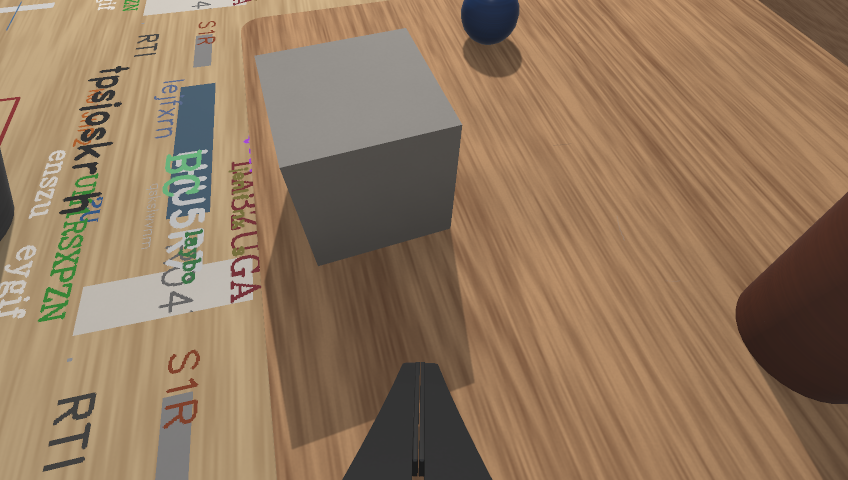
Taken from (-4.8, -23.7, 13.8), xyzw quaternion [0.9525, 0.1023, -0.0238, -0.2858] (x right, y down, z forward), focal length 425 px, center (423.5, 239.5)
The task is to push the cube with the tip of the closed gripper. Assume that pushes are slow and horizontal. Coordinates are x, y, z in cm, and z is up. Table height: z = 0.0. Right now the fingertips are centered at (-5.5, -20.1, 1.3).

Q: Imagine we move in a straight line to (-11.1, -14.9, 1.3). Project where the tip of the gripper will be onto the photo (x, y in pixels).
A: (302, 201)

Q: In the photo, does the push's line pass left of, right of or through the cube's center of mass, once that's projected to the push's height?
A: Left of it

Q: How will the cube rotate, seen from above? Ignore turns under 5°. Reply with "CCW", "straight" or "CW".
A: CW
